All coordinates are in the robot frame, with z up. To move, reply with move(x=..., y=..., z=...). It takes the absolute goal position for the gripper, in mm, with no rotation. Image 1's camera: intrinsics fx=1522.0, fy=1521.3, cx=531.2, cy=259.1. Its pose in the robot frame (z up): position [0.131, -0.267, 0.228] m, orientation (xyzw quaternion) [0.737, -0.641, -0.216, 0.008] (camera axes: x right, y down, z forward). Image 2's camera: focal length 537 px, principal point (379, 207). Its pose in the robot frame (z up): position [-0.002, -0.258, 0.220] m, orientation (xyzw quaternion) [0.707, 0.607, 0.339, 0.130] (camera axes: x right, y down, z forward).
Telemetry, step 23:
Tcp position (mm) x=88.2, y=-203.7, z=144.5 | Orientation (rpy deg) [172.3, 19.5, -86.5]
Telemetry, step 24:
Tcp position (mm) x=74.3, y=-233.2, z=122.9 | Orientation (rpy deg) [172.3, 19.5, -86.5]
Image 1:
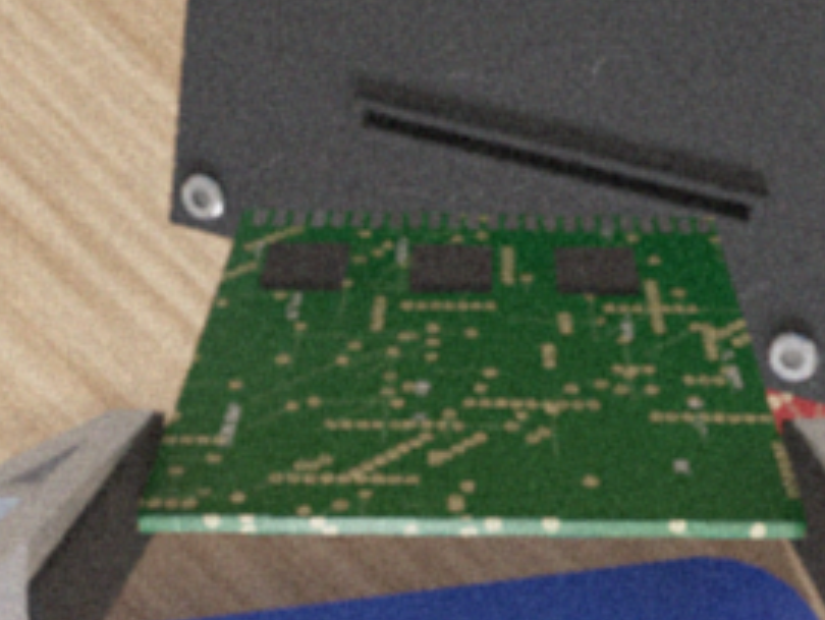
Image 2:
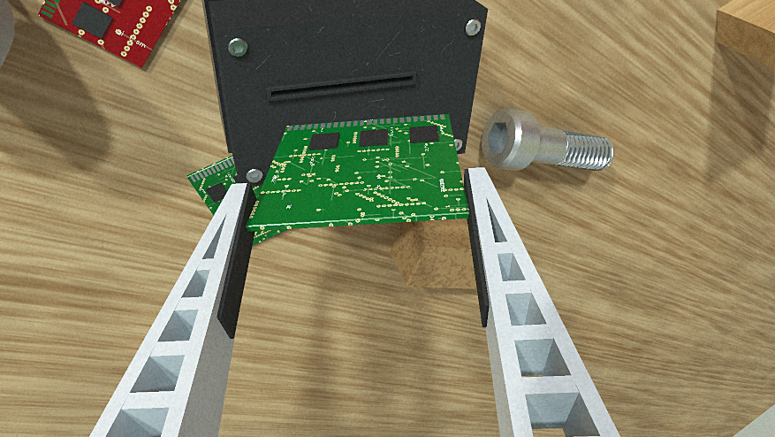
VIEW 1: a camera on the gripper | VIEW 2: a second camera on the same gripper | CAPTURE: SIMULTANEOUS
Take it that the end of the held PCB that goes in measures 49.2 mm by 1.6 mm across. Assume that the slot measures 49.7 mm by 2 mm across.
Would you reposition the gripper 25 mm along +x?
move(x=99.3, y=-233.2, z=122.9)
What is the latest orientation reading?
[172.3, 19.5, -86.5]
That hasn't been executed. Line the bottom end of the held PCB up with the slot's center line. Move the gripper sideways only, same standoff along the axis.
move(x=74.4, y=-233.1, z=122.9)
